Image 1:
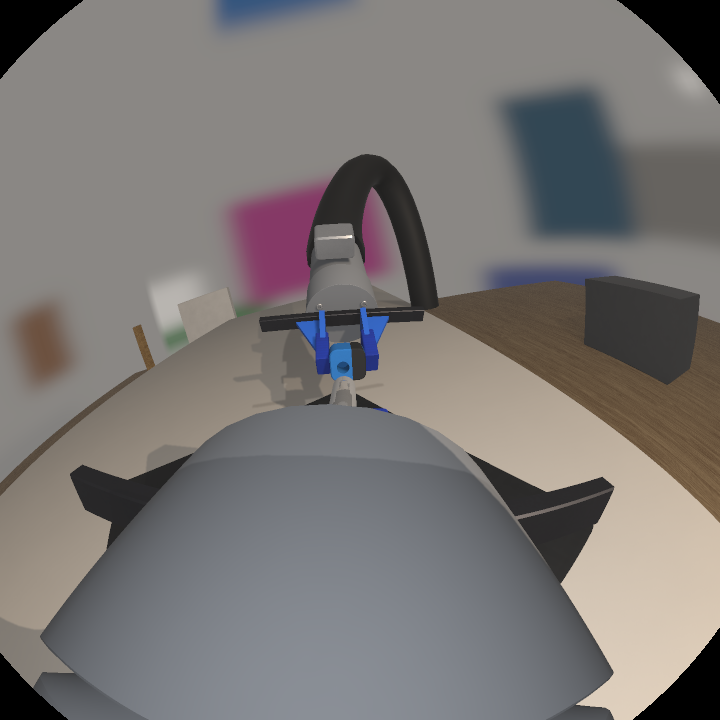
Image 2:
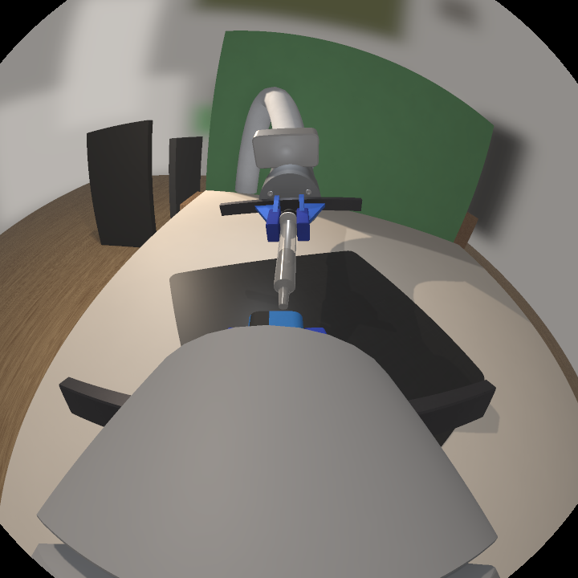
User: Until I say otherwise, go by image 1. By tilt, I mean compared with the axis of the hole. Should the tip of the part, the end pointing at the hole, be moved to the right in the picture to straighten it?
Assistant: No

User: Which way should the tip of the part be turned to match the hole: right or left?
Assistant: Left

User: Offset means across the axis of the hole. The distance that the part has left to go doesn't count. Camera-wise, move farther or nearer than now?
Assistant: Nearer

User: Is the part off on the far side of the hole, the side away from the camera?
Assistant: Yes

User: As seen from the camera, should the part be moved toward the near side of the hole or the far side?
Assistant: near

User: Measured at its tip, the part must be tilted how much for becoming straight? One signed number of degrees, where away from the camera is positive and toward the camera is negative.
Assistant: -7.4°

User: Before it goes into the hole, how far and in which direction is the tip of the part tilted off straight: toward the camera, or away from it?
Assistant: 7.4° away from the camera
